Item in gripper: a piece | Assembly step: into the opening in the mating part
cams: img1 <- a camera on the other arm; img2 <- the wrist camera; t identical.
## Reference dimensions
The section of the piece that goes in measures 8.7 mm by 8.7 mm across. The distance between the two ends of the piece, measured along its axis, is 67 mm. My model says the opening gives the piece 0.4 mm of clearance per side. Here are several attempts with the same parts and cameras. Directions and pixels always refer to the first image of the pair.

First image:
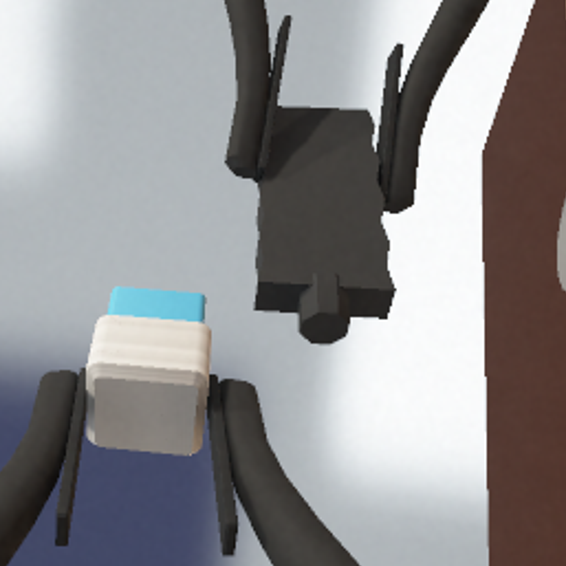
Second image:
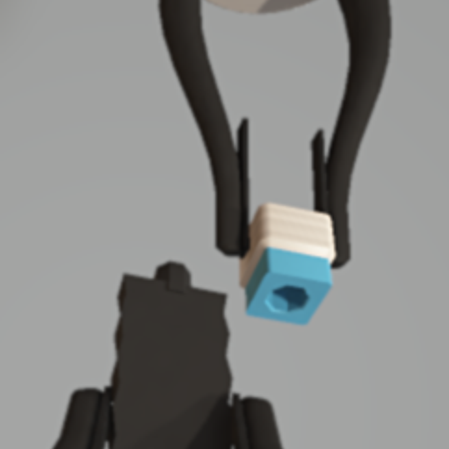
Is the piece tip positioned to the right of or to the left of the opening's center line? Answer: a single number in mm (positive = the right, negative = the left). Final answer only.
+31
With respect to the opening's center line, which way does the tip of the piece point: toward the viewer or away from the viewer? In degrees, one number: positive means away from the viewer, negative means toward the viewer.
+7
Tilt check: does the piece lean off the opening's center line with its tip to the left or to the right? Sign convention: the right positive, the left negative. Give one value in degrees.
-1
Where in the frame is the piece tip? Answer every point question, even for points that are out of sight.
[324, 329]
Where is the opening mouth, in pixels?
[156, 326]
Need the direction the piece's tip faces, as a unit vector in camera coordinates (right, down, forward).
[-0.13, 0.77, -0.63]
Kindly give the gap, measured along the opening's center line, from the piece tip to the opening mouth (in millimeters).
1 mm

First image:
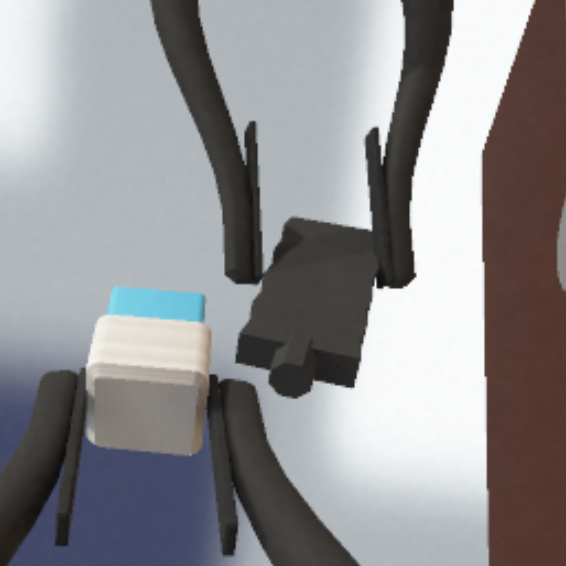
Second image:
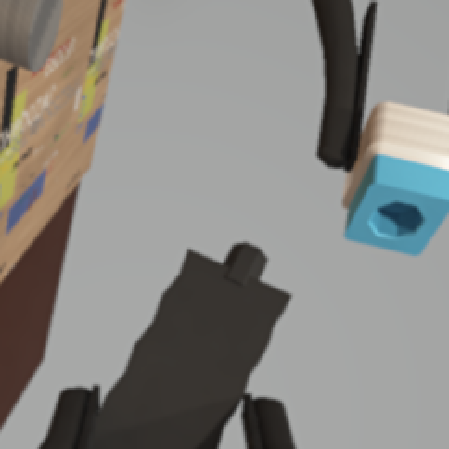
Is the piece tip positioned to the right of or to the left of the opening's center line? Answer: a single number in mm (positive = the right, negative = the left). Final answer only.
+26
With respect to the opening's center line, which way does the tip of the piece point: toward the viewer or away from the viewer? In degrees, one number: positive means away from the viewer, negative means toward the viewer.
-7
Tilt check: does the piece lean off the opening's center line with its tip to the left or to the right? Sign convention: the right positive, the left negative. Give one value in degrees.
-12
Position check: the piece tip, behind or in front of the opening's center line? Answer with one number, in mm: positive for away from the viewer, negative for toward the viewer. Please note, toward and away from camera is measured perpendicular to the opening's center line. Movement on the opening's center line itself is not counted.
+17
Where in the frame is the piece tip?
[290, 381]
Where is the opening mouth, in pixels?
[156, 326]
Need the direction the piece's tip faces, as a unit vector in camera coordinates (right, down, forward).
[-0.34, 0.57, -0.75]
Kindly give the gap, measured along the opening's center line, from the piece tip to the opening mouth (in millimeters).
5 mm

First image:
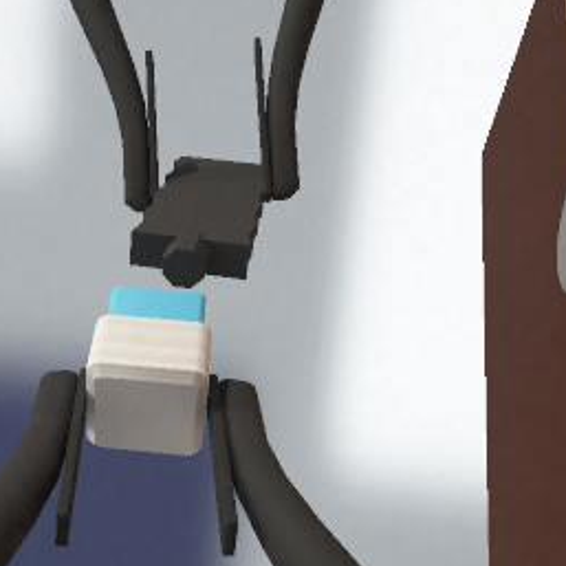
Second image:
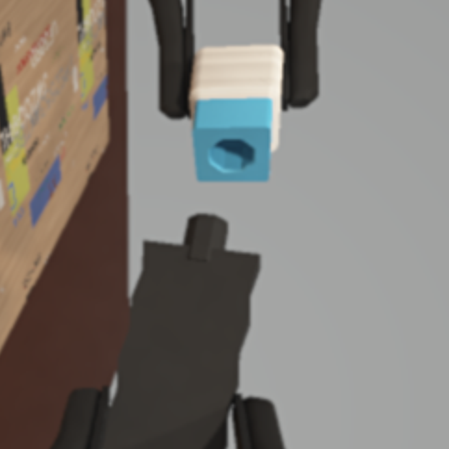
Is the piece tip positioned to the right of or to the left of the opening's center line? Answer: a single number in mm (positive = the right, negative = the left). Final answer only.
+4
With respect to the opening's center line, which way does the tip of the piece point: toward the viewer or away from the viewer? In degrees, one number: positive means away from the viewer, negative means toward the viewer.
-12
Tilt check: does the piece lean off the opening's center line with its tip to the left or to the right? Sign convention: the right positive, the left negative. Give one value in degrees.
-7
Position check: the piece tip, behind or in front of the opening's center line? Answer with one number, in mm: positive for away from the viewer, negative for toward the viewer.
0
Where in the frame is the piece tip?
[182, 269]
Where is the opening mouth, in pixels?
[156, 326]
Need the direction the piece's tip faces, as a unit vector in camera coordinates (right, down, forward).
[-0.24, 0.50, -0.83]
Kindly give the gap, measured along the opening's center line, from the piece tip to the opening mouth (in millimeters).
19 mm

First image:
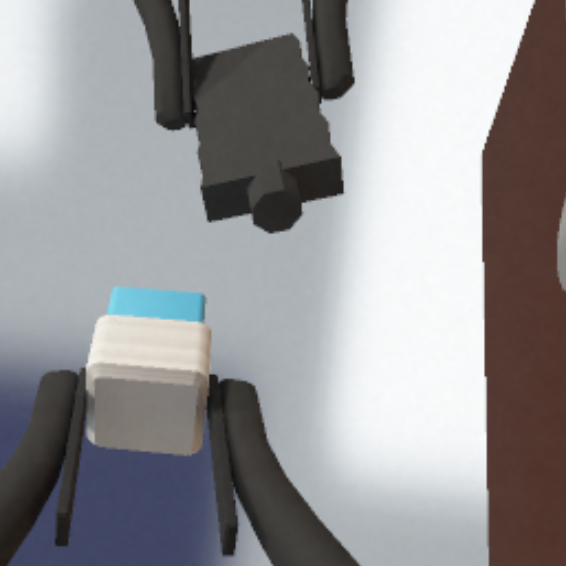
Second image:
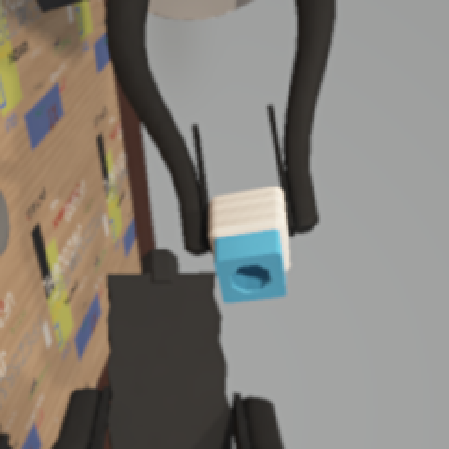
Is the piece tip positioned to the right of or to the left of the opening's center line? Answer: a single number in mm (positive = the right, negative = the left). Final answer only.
+20
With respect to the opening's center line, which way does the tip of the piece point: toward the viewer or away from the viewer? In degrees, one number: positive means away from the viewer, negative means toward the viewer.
0
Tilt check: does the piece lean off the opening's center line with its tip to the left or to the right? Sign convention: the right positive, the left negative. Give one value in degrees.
+5
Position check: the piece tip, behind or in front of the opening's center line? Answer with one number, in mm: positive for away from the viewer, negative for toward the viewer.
-20
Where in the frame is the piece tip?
[276, 212]
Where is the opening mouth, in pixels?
[156, 326]
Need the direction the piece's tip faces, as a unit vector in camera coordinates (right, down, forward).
[-0.04, 0.68, -0.73]
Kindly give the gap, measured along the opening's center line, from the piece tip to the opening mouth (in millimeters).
9 mm

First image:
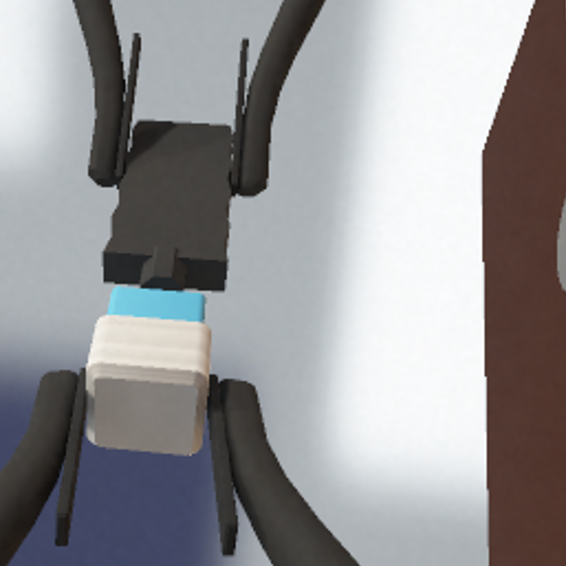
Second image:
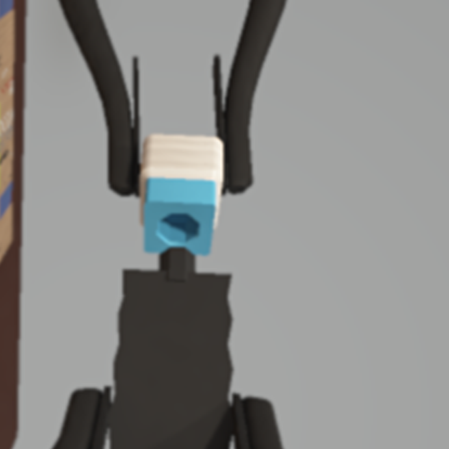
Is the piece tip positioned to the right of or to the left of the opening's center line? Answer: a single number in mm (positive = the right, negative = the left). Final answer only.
0
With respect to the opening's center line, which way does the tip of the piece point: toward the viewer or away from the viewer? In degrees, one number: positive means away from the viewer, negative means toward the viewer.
0
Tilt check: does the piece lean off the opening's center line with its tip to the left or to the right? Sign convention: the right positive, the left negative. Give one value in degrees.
0
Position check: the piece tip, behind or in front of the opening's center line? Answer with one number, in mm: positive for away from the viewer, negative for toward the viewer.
0
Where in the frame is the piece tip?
[161, 294]
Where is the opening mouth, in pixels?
[156, 326]
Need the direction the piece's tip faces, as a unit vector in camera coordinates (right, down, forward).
[-0.13, 0.68, -0.72]
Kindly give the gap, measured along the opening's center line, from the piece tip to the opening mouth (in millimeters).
10 mm

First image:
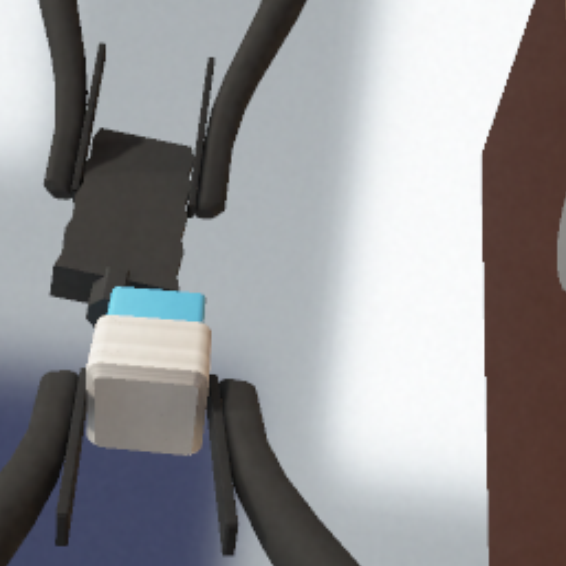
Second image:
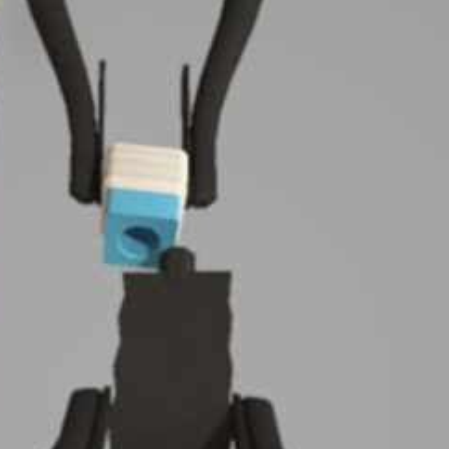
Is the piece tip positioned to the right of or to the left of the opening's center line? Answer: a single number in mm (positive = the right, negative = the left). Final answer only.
-9
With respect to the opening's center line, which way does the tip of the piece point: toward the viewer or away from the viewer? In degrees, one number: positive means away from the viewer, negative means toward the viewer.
0
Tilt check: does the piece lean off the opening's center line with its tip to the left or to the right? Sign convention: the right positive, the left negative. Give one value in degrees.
0
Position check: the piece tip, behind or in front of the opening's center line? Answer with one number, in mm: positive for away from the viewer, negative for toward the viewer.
+2
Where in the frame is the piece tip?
[108, 316]
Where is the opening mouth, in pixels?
[156, 326]
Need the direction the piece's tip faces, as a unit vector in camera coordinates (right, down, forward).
[-0.13, 0.68, -0.72]
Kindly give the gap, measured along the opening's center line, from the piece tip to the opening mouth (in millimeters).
3 mm
